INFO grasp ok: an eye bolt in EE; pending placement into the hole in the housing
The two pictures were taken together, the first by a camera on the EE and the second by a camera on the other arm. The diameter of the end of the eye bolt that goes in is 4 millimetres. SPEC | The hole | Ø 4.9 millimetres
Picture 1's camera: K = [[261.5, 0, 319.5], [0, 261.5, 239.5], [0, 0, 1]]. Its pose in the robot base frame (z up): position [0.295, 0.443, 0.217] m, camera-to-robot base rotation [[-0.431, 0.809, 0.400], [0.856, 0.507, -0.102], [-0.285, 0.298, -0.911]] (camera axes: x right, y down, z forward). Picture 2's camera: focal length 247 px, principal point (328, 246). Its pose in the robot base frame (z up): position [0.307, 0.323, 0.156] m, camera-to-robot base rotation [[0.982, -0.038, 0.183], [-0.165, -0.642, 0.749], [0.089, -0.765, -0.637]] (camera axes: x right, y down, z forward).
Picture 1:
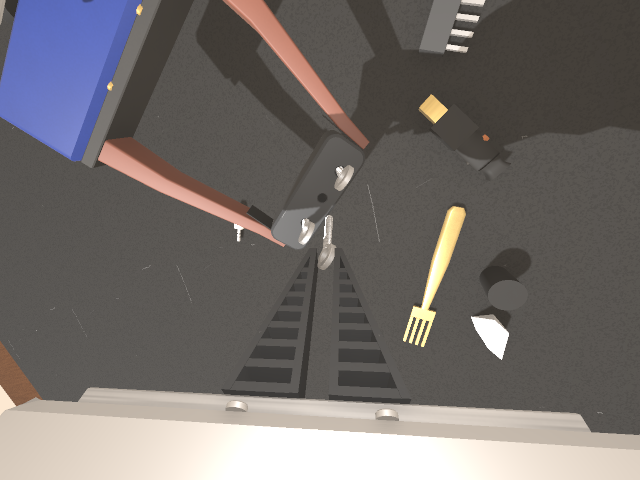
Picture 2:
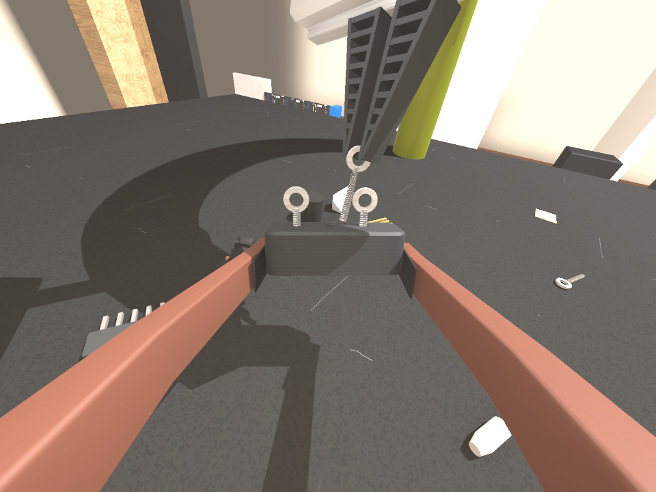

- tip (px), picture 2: (342, 220)
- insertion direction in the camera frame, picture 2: [-0.02, 0.95, 0.31]
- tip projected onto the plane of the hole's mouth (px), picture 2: (342, 221)
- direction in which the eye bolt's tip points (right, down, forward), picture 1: [0.07, -0.61, 0.79]
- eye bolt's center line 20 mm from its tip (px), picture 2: (352, 182)
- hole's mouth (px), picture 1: (322, 198)
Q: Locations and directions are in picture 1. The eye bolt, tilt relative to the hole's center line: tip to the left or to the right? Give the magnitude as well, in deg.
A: 9° right
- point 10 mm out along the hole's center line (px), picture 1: (323, 205)
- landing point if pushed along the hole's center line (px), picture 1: (329, 217)
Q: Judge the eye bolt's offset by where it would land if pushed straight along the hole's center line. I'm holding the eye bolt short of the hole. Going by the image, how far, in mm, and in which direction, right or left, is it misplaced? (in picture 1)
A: 1.3 mm, right
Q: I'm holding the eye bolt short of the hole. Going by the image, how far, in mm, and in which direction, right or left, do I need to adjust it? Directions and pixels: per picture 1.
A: 1.3 mm, left
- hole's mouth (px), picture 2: (330, 225)
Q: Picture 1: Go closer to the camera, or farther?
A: Closer.
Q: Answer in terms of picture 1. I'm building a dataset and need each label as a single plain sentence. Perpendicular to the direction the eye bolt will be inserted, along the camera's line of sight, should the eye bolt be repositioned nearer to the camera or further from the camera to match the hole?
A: It should be repositioned nearer to the camera.
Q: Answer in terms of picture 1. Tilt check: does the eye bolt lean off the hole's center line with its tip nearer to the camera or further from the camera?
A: nearer
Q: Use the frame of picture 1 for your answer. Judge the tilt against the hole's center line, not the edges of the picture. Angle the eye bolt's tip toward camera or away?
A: away
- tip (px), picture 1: (329, 217)
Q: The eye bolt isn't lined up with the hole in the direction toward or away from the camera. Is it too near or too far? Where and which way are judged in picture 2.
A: Too far
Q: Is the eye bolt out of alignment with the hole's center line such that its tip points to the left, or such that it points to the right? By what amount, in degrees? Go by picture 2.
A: 12° left
